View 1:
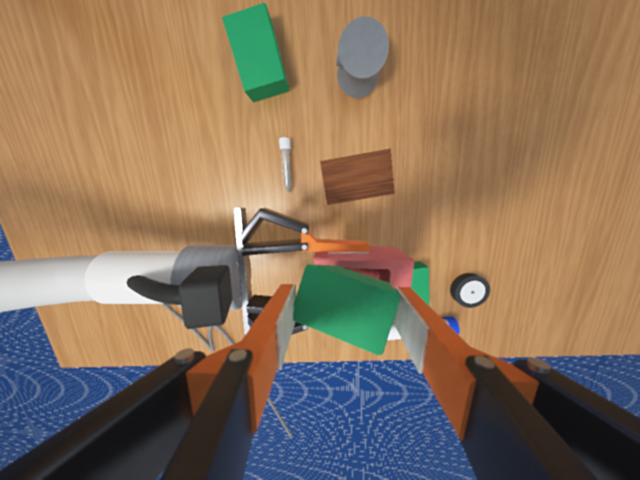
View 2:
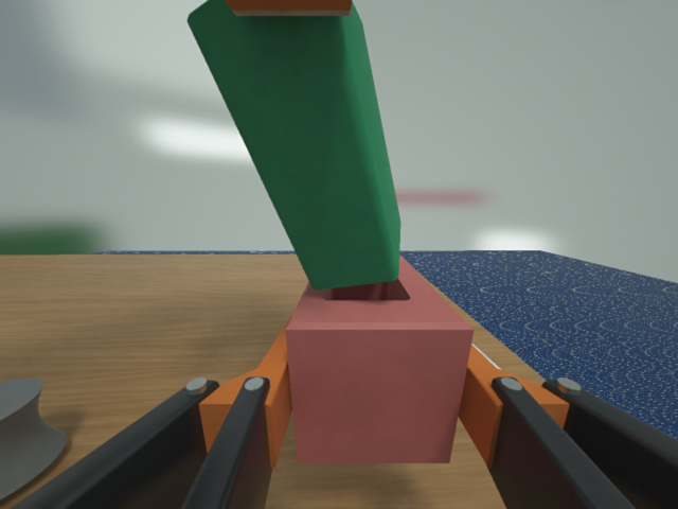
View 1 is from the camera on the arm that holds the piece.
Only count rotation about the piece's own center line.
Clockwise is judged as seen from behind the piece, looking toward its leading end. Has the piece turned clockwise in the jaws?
yes
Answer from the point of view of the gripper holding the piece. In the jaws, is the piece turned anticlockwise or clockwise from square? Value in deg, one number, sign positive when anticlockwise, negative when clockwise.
-17
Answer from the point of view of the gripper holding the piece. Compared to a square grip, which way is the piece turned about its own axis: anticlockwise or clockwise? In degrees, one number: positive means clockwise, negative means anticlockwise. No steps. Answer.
+17
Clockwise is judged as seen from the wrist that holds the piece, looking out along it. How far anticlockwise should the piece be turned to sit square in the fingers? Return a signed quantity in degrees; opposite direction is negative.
+17
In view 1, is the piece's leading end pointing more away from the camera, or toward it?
away
